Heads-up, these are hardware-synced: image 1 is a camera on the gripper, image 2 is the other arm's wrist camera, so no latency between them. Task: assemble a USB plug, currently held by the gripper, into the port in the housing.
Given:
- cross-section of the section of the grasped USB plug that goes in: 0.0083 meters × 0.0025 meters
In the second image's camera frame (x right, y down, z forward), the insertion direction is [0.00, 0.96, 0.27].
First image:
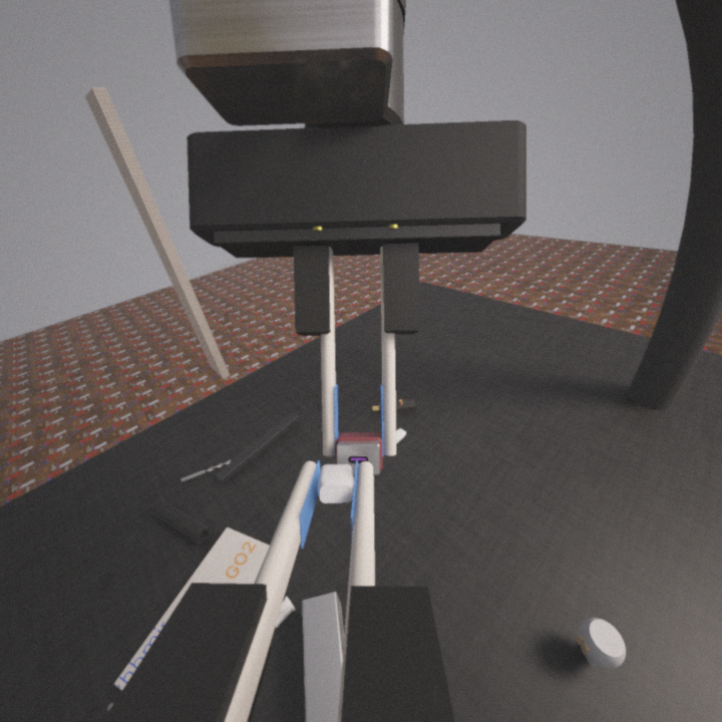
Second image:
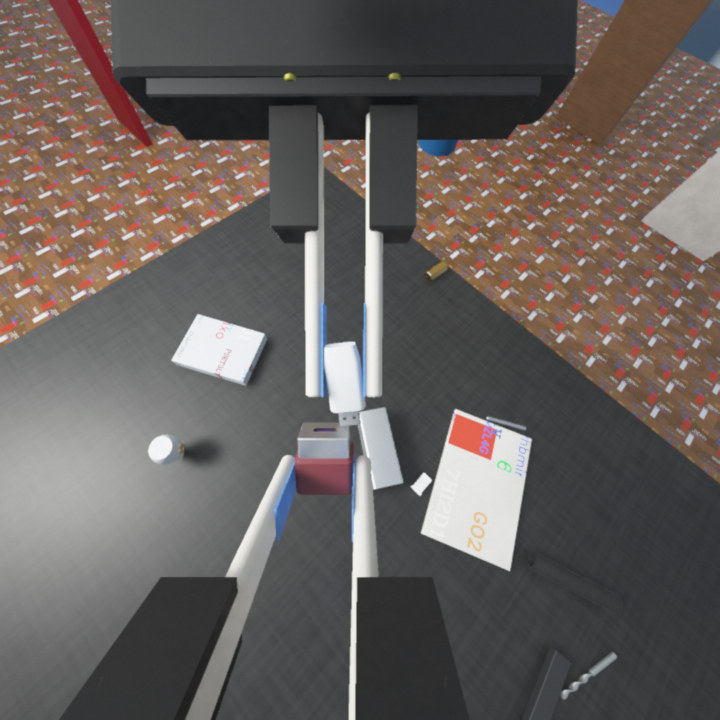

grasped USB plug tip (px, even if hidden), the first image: (336, 468)
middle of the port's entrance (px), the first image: (358, 459)
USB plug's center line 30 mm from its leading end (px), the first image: (336, 491)
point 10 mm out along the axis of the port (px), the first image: (357, 466)
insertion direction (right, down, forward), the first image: [0.03, 0.05, 1.00]
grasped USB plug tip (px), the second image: (350, 424)
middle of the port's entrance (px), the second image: (324, 430)
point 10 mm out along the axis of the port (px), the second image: (324, 405)
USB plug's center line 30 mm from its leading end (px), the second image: (340, 350)
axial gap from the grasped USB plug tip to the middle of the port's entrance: 0.6 mm
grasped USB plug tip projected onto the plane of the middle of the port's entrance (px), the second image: (350, 425)
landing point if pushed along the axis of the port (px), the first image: (336, 468)
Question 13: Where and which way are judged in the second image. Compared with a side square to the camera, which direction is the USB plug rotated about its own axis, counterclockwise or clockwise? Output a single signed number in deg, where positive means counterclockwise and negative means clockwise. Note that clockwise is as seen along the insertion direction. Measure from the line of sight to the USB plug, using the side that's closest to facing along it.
-6
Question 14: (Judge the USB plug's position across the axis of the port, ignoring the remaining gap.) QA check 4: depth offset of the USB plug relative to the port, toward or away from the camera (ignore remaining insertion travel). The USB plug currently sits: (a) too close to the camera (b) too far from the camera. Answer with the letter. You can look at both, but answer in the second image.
b
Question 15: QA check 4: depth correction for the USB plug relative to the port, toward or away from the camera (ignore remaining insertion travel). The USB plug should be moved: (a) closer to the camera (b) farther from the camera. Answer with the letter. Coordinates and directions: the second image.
a
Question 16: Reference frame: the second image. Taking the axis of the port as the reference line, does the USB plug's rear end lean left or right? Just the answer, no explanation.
left
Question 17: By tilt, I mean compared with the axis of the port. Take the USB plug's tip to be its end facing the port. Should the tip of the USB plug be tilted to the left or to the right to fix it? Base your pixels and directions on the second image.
The tip should be tilted to the left.
